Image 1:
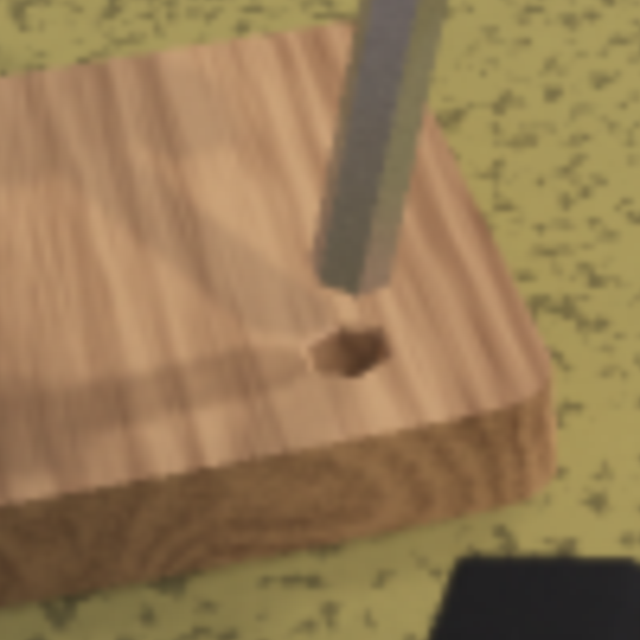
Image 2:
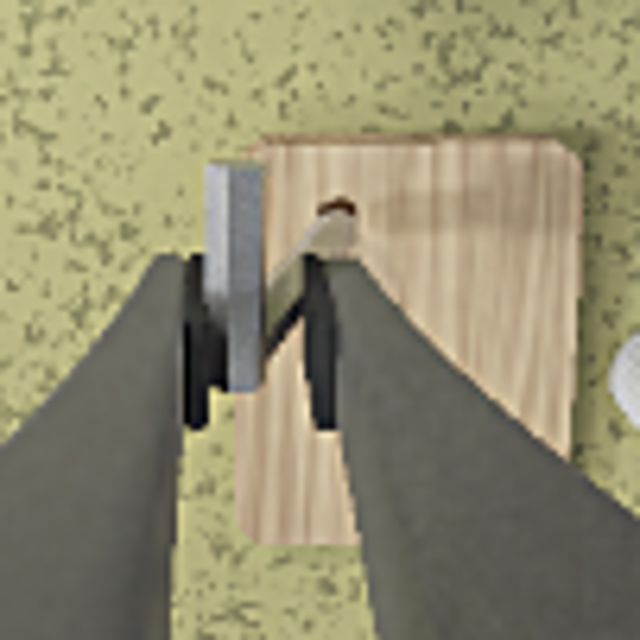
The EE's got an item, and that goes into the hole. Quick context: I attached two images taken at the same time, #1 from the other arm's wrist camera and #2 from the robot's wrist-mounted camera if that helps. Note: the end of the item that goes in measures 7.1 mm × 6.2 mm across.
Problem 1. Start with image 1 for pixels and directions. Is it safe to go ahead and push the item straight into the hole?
Not yet. Swing the item's back end 14.8° left and 2.3° towards the camera, pivoting on its tip. Shift the item 1 mm left. Then push it straight in.
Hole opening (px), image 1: (346, 349)
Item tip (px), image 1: (348, 277)
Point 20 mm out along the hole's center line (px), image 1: (324, 152)
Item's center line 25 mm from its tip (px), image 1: (401, 14)
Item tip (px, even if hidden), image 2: (339, 229)
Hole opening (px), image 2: (340, 219)
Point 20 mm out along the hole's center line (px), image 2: (351, 249)
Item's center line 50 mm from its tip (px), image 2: (264, 319)
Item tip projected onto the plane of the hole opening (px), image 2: (335, 218)
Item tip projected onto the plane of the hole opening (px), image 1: (356, 347)

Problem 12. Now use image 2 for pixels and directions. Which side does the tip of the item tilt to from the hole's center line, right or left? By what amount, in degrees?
Right, 14.9°

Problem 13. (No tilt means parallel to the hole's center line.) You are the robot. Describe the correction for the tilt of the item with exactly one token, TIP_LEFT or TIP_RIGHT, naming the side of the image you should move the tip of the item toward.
TIP_LEFT
